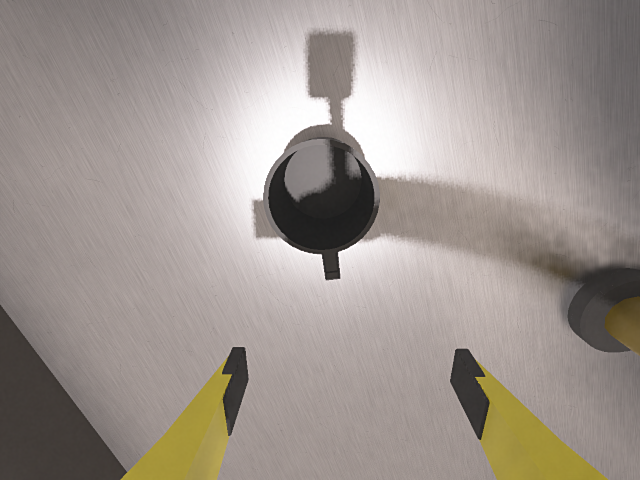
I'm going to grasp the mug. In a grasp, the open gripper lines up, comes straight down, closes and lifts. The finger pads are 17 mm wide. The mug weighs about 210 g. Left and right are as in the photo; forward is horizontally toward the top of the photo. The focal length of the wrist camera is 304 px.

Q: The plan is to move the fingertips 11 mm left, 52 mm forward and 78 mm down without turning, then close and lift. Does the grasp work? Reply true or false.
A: false
